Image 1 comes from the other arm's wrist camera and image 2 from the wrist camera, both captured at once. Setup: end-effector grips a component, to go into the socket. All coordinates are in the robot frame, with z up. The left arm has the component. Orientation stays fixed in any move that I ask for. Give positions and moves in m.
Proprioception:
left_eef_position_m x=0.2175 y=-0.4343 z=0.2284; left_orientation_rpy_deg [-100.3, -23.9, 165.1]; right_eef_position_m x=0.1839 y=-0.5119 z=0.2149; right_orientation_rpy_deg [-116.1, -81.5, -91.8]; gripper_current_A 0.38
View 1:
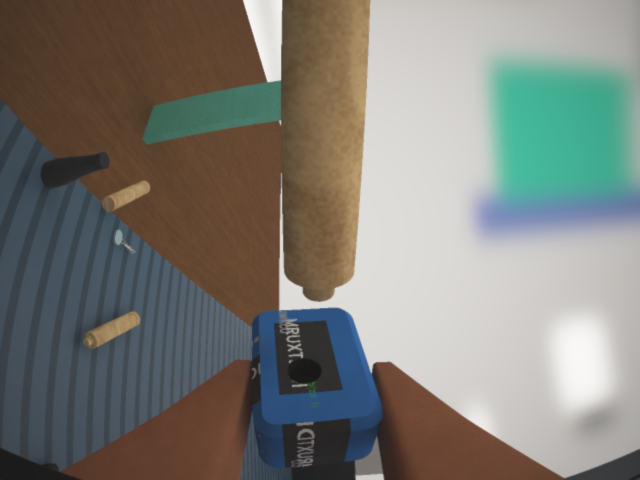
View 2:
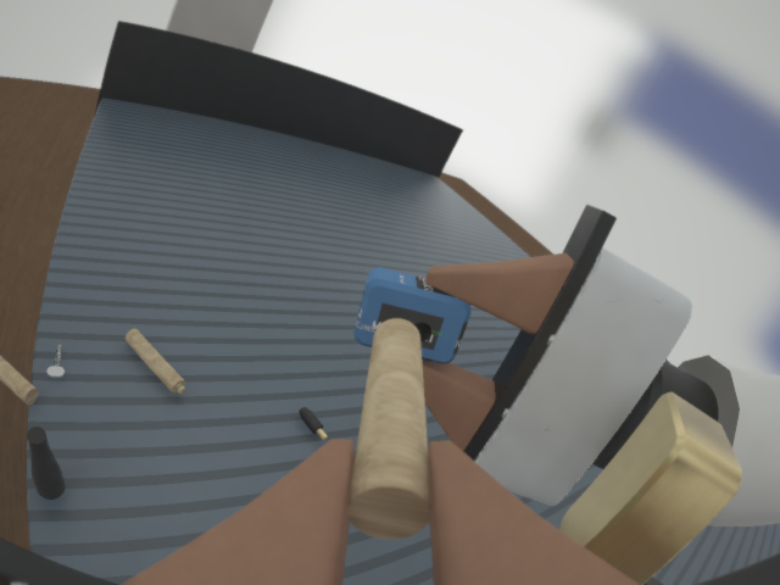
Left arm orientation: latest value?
[-100.3, -23.9, 165.1]
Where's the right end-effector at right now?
x=0.1839 y=-0.5119 z=0.2149
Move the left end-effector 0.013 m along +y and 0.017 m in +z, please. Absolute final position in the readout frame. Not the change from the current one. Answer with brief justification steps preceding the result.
Now at x=0.2175 y=-0.4343 z=0.2284
Move by x=0.0000 y=0.0130 z=0.0170
x: 0.2175 + 0.0000 = 0.2175
y: -0.4343 + 0.0130 = -0.4213
z: 0.2284 + 0.0170 = 0.2454
Final answer: x=0.2175 y=-0.4213 z=0.2454
